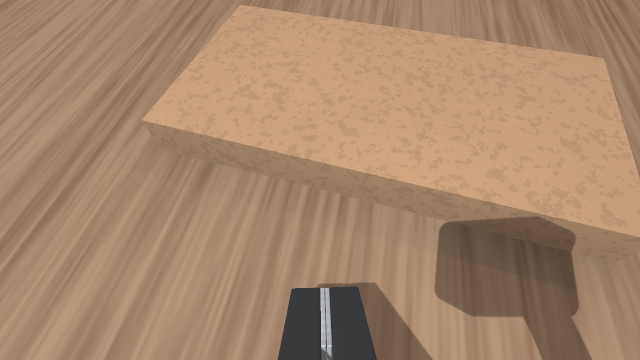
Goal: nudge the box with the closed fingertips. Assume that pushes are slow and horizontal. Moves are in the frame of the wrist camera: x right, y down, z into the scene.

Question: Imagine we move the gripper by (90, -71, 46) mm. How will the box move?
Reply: It slides, and turns counterclockwise by about 30° (seen from above).
